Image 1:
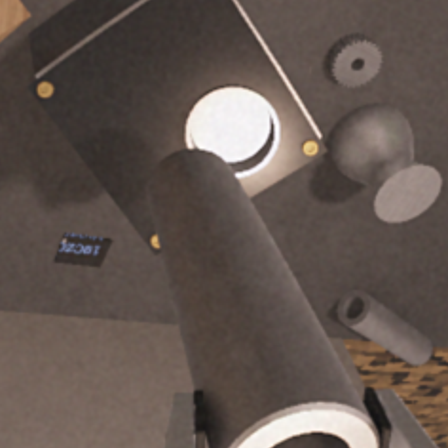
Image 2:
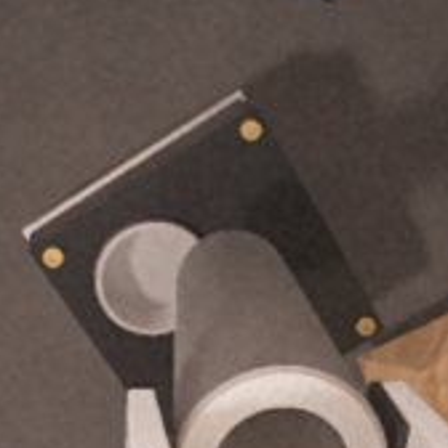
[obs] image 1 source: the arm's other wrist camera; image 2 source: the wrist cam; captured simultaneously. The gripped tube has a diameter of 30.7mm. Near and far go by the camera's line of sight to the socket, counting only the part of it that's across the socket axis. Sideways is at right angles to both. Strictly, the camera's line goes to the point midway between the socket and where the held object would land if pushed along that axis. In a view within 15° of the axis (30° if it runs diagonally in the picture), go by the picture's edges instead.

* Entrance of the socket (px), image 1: (233, 133)
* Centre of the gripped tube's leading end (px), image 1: (192, 190)
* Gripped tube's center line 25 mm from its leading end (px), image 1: (204, 221)
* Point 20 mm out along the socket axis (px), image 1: (236, 146)
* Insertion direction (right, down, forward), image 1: [-0.03, -0.52, 0.85]
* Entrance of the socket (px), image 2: (154, 279)
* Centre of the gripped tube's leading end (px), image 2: (232, 285)
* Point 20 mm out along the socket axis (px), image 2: (162, 298)
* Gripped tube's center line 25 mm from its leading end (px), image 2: (238, 306)

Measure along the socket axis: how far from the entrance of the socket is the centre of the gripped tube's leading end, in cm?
Unclear from this far: about 3.40 to 6.10 cm. A closer look would help.
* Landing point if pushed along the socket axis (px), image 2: (206, 248)
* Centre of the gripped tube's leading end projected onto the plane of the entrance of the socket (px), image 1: (191, 158)

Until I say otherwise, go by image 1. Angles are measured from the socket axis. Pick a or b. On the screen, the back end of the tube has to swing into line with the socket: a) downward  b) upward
b

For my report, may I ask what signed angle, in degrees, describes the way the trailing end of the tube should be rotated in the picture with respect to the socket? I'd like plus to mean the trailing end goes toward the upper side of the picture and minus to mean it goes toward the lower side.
+5°

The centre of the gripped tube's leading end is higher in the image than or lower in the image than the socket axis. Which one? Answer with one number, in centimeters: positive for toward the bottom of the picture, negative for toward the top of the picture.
1.00

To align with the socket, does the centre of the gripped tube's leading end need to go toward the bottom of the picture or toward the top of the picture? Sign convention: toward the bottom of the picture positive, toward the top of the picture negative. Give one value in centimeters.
-1.00

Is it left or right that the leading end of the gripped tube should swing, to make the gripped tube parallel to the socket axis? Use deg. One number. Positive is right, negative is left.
8

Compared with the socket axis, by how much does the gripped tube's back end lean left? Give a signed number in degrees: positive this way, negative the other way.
-8

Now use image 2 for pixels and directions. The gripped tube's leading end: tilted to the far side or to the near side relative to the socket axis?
Far side
